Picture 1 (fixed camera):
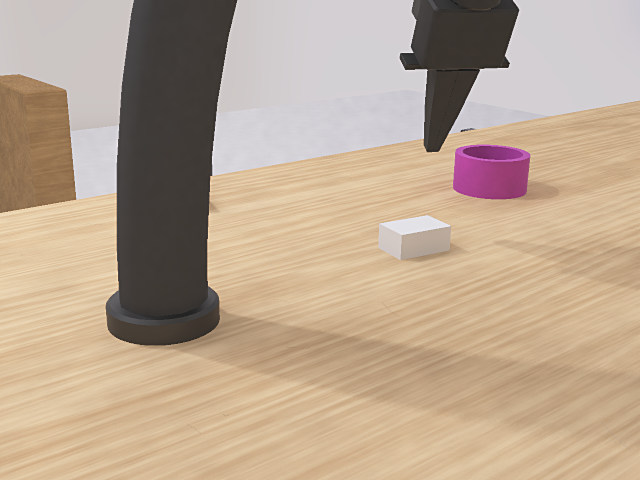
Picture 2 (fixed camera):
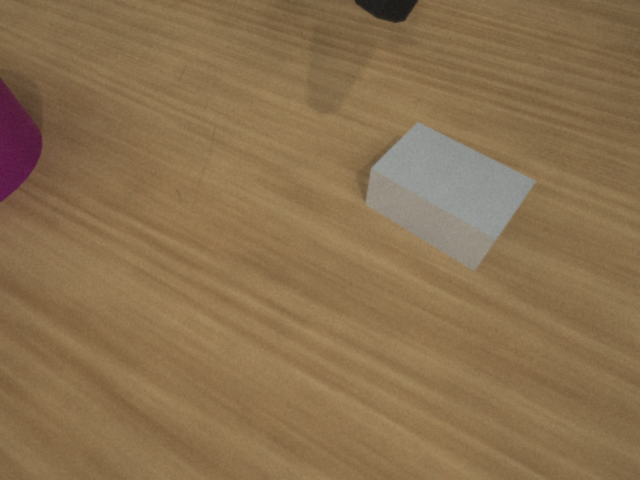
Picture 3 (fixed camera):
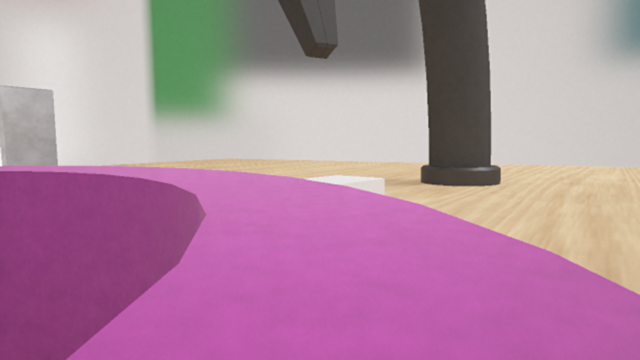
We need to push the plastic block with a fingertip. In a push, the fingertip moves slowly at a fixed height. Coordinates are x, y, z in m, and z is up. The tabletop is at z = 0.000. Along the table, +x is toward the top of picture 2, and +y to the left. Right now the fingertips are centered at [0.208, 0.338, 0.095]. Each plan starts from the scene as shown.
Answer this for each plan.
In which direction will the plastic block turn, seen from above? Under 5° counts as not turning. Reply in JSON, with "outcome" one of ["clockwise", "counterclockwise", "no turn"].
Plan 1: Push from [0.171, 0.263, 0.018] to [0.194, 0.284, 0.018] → {"outcome": "no turn"}
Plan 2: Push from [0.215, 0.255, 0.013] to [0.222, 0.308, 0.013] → {"outcome": "counterclockwise"}
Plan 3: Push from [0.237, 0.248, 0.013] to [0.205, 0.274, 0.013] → {"outcome": "clockwise"}
